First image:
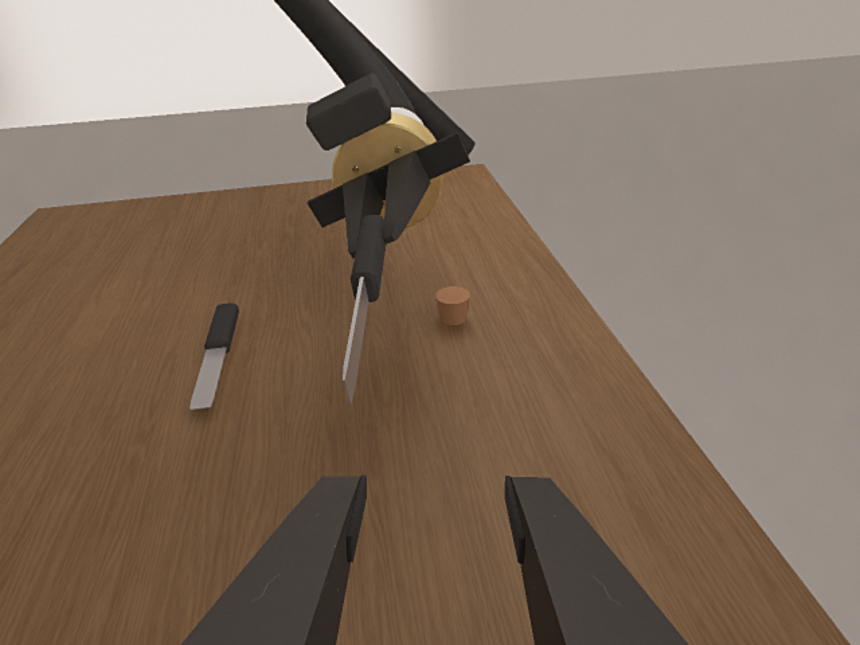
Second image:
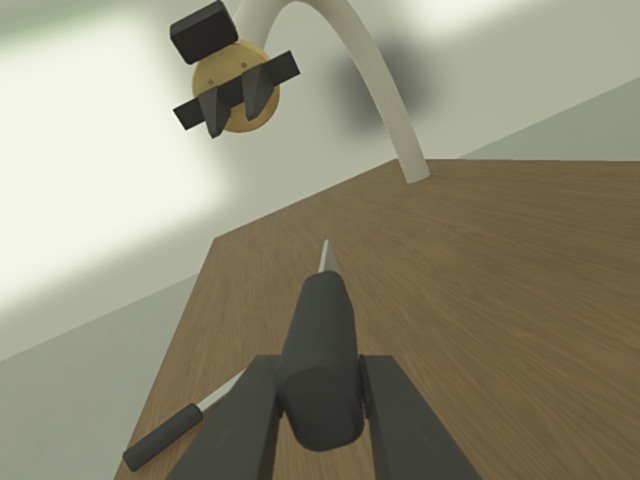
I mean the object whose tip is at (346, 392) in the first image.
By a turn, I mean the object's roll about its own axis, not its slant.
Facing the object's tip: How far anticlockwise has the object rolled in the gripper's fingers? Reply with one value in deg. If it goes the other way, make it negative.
-20

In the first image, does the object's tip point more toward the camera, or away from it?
Toward
